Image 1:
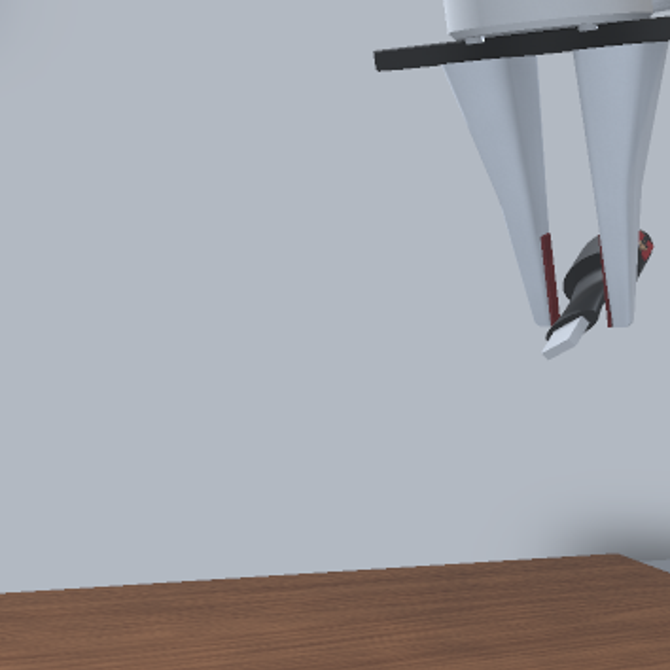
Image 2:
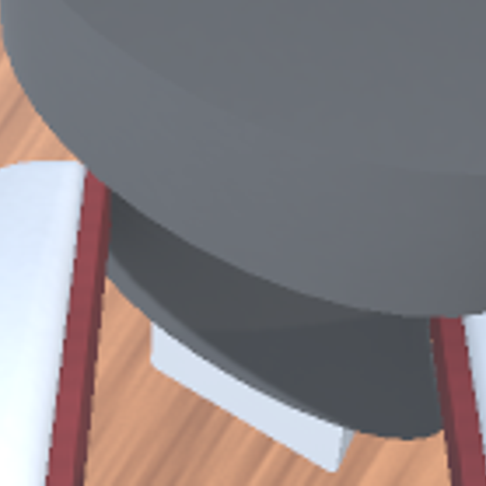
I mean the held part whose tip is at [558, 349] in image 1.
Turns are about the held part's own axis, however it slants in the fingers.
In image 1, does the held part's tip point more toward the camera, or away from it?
Toward
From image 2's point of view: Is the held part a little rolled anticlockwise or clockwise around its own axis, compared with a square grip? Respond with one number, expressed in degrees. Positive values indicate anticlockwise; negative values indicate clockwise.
-31
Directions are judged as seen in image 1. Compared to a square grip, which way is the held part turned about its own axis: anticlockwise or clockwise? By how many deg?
Anticlockwise, 31°
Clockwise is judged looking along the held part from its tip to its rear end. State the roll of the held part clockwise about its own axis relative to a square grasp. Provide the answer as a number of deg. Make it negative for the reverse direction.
-31
